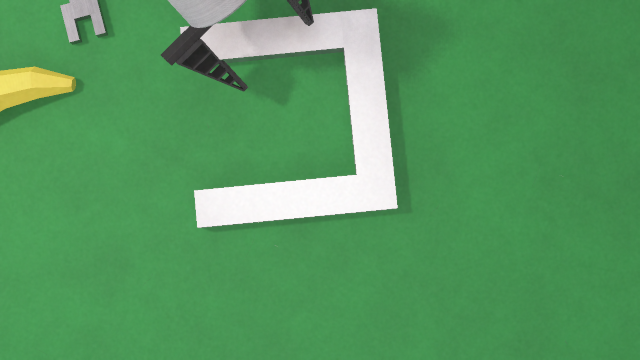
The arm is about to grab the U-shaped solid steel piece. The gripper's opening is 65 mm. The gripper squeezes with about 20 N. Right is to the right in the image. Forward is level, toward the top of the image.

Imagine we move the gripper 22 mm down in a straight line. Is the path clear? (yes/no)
no
